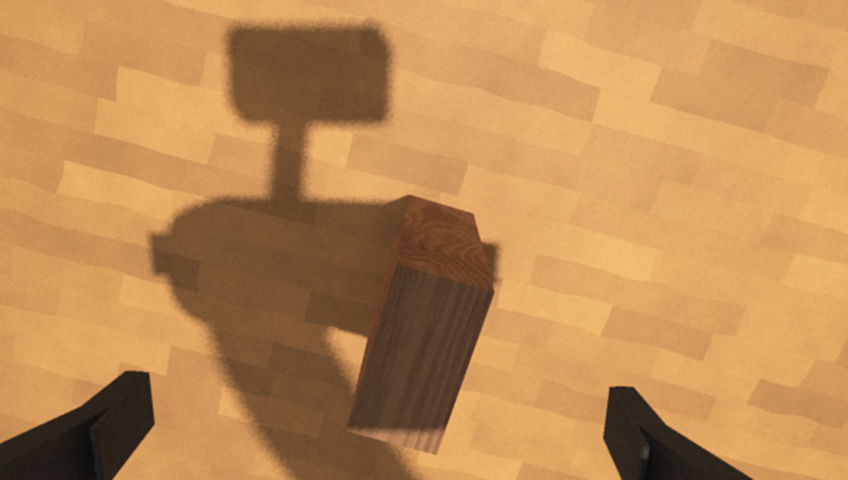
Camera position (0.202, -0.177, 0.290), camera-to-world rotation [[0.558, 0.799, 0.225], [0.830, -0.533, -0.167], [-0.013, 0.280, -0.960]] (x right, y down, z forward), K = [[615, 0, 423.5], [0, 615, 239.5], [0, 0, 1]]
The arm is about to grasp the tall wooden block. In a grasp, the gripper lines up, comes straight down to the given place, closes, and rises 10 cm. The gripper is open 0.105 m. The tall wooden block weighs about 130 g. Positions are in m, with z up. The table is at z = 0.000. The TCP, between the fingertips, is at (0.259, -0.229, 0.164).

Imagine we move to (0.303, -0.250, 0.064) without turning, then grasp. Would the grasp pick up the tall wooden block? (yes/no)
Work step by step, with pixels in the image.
Open fingertips: (292, 373) and (548, 381)
Their height above the table: 0.064 m
Way in: clear.
The fingers overlap it by 0.042 m from their tips.
Width at the pads: 0.033 m
Once gripped, the pads press on it about 5° from head-on.
Weight: about 130 g
Center of mass: (420, 303), 0.029 m horizontally from the middle of where it's gripped
The pads can hold that.
Answer: yes

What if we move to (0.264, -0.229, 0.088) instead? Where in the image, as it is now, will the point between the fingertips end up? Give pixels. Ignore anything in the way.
(405, 299)
